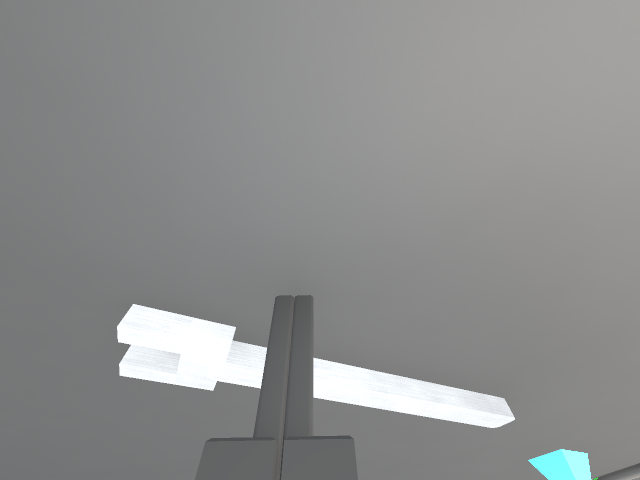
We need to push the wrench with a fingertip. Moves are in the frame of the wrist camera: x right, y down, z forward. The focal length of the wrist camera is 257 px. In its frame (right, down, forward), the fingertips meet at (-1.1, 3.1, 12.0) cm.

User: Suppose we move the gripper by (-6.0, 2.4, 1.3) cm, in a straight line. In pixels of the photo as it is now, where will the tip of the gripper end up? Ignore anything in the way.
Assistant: (182, 346)

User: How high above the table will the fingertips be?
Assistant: 1.0 cm

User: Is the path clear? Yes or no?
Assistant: No
